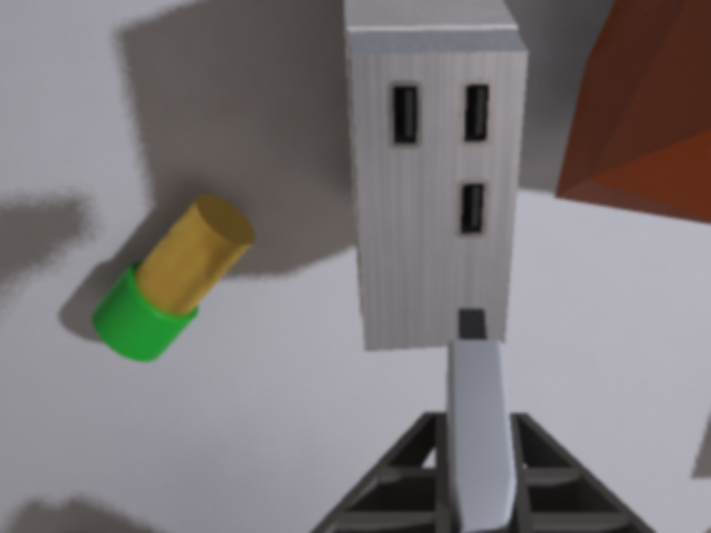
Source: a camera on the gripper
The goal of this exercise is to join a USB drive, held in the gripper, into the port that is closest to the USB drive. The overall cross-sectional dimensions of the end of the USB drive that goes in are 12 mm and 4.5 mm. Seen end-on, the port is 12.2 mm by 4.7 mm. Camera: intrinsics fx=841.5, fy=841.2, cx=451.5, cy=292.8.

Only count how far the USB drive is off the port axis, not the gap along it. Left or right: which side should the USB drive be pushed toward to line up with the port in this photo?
right
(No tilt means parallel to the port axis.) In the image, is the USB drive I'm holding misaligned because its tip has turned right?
Yes
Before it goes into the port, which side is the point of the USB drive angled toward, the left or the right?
It's angled toward the right.
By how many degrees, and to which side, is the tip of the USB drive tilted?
6.1° to the right
